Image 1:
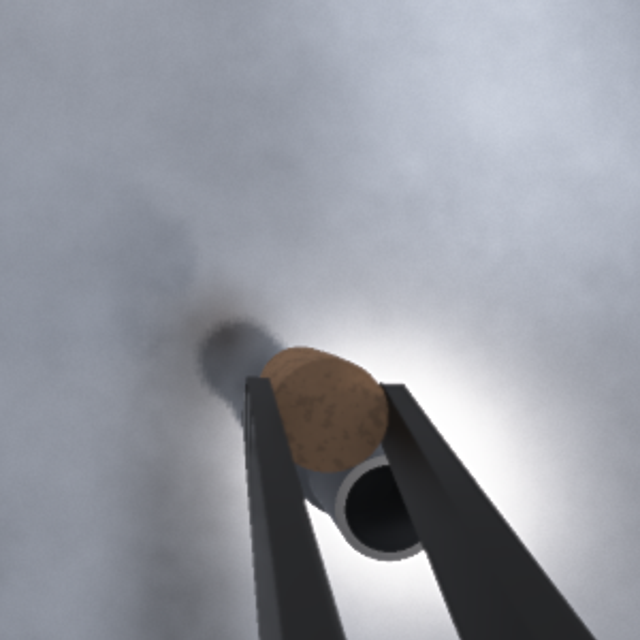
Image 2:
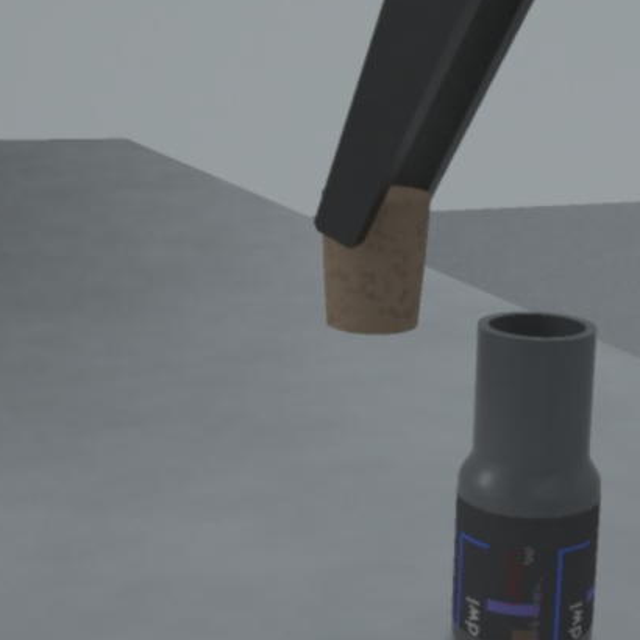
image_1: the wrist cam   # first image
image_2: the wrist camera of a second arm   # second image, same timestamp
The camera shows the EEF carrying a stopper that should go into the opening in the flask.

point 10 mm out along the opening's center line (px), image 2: (539, 282)
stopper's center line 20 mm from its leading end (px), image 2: (375, 234)
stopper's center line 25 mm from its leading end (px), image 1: (324, 411)
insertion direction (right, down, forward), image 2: [-0.05, 0.98, 0.20]
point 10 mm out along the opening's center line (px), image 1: (404, 524)
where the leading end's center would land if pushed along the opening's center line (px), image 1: (298, 385)
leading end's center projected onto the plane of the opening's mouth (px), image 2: (371, 331)
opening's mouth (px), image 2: (537, 325)
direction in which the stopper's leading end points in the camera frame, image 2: [-0.06, 0.98, 0.21]
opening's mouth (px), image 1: (390, 508)
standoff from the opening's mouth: 1.9 mm
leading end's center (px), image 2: (372, 323)
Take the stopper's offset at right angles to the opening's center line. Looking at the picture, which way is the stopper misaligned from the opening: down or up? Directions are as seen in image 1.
Up
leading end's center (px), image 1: (300, 387)
